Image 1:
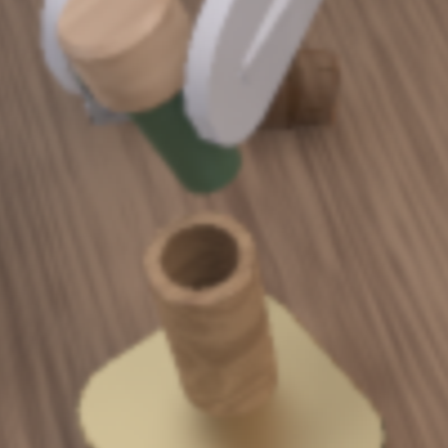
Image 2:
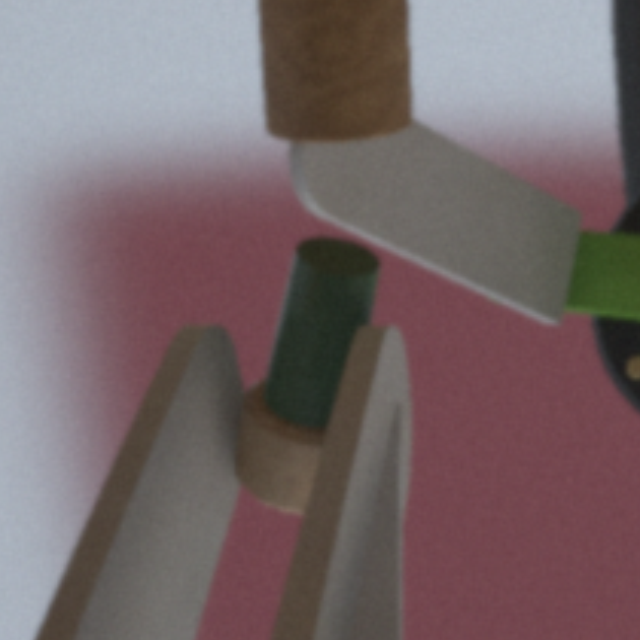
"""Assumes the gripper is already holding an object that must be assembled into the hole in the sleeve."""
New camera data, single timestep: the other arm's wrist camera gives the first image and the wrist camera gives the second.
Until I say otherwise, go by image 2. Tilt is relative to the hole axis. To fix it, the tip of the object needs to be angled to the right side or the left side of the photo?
It needs to be angled to the left side.
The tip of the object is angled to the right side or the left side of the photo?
It is angled to the right side.
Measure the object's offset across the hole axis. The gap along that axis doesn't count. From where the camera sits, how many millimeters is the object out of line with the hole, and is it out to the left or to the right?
1.0 mm, to the left
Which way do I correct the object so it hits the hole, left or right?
right
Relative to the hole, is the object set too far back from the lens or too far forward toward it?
Too far forward toward the lens, 6.4 mm.
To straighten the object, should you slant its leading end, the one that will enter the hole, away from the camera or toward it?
away
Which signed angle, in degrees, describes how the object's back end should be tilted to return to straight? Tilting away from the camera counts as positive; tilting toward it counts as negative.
-8.2°
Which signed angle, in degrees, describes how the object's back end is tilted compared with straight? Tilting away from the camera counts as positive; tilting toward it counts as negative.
+8.2°
